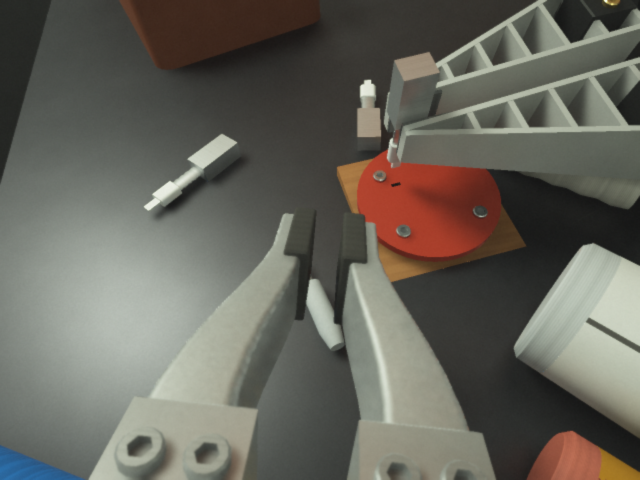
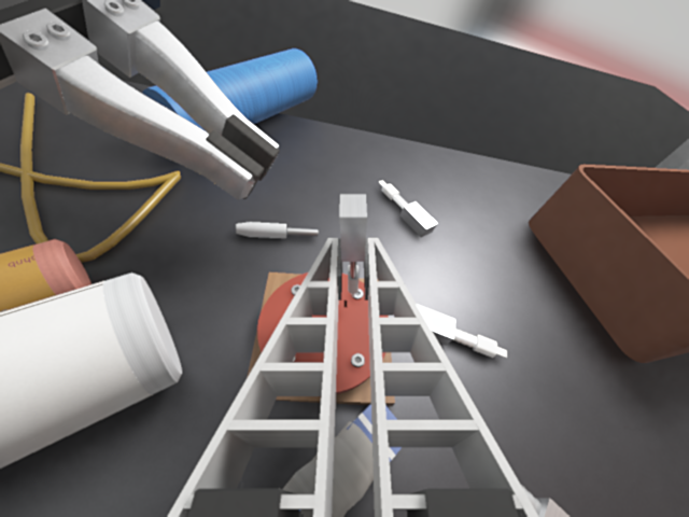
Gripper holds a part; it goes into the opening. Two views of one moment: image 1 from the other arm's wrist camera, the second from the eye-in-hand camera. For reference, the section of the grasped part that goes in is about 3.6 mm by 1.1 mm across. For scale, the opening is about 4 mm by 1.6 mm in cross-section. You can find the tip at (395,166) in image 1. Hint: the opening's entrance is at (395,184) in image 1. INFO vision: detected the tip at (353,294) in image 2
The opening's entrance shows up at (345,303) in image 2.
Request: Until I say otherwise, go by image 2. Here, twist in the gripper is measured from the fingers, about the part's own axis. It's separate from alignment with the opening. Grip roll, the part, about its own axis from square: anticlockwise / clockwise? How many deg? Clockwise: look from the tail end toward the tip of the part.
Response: Hard to tell from this view: probably between 4 degrees clockwise and 29 degrees anticlockwise. A closer look or another angle would help.

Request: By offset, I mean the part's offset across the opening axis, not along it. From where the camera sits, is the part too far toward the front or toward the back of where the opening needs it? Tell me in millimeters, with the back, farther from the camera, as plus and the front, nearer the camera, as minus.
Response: +0.7 mm

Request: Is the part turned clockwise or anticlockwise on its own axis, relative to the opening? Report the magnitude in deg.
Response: Hard to tell from this view: somewhere between 20 degrees clockwise and 13 degrees anticlockwise. A closer look or another angle would help.

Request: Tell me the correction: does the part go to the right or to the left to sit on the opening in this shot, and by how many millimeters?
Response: To the left, 2.5 millimeters

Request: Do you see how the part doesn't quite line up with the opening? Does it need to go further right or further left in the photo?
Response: It needs to go further left.

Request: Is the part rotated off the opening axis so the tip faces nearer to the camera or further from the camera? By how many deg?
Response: 0 degrees
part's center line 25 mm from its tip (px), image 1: (404,125)
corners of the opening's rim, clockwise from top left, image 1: (390,184), (399,182), (401,185), (392,187)
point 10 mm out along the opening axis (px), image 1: (398,168)
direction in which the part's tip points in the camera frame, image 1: [0.02, 0.40, 0.92]
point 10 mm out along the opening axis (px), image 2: (347,292)
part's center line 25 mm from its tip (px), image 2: (353,258)
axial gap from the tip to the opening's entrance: 8.8 mm
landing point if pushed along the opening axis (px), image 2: (351,303)
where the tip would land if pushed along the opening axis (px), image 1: (393,180)
